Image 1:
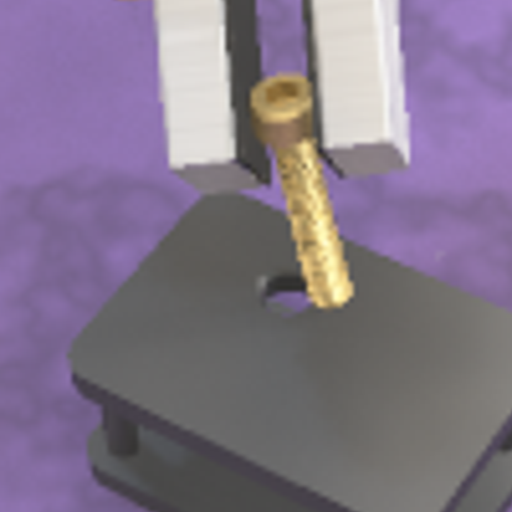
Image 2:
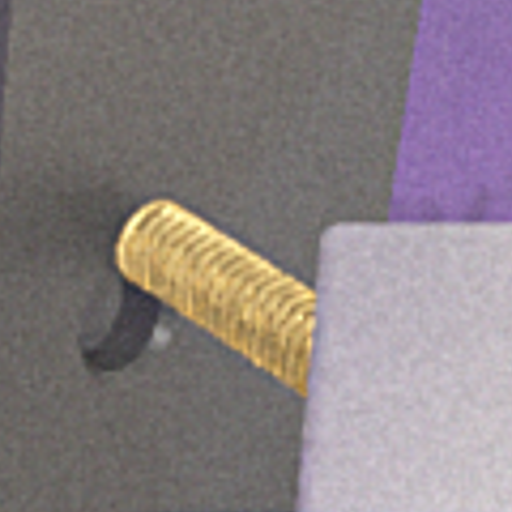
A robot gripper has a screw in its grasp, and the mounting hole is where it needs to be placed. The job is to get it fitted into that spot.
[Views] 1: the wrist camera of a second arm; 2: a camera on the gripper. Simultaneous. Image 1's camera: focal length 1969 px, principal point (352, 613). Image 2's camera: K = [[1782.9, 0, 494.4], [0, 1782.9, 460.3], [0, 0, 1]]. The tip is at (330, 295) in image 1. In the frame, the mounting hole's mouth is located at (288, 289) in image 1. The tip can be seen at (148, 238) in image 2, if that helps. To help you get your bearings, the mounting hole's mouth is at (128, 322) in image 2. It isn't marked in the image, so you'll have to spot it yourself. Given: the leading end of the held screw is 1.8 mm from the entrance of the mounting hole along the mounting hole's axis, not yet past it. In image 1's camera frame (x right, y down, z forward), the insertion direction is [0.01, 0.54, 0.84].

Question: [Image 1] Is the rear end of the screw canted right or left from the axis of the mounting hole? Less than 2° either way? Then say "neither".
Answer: Left
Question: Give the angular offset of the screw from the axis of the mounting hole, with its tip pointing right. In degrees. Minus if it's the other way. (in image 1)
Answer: 9
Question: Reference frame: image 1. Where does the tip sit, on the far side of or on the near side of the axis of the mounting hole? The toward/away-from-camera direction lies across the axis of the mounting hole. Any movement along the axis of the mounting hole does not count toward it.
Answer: Near side
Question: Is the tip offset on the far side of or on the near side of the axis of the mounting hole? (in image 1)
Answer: Near side
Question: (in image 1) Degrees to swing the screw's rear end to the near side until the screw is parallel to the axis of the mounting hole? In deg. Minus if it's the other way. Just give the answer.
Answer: 6
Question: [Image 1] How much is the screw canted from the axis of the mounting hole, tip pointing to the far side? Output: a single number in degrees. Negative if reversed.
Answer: -6
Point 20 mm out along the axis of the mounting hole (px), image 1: (282, 189)
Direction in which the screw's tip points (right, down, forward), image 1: [0.17, 0.61, 0.78]
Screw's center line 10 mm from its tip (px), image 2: (254, 308)
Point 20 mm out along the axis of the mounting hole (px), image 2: (352, 415)
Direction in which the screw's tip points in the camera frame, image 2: [-0.76, -0.50, 0.40]
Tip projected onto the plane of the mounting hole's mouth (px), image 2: (129, 231)
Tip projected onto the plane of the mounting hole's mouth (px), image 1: (331, 303)
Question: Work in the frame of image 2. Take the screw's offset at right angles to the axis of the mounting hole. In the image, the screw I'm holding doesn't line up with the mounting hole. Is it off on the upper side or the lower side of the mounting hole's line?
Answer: upper
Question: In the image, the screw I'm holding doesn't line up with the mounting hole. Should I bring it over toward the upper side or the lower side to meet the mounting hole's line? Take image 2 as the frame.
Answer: lower
